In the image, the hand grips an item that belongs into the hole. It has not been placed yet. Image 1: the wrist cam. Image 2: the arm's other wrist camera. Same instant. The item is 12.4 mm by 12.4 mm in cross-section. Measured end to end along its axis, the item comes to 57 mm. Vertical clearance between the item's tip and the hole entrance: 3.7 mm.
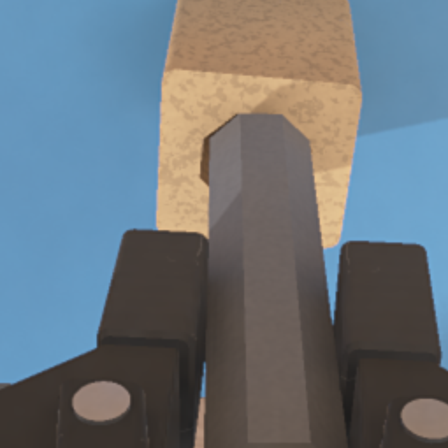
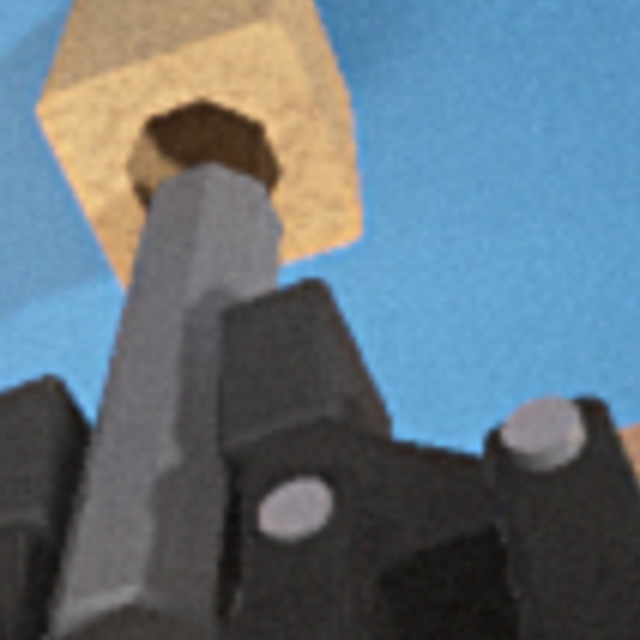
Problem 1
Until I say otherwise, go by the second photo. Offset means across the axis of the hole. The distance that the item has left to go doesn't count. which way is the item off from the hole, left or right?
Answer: right
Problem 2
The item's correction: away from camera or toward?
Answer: Toward the camera.
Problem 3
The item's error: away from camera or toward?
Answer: Away from the camera.
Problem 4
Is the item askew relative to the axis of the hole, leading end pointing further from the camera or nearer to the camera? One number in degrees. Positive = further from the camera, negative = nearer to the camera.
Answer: -0.5
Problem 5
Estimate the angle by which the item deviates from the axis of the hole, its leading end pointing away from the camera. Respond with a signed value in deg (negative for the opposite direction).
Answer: -0.5
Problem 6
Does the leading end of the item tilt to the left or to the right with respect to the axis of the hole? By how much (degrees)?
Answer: right, 2.4°
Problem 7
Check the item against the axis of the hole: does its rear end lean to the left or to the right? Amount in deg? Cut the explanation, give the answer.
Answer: left, 2.4°
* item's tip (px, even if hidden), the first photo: (259, 153)
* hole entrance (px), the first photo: (255, 163)
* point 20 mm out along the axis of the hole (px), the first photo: (252, 252)
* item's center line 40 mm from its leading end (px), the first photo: (269, 367)
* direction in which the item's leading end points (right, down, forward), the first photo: [-0.04, -0.58, 0.81]
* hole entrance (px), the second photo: (202, 170)
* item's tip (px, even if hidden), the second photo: (213, 221)
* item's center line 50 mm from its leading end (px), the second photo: (152, 593)
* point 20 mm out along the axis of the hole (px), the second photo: (192, 280)
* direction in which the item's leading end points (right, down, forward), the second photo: [0.10, -0.57, 0.82]
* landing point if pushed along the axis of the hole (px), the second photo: (214, 202)
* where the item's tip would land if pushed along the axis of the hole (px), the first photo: (259, 139)
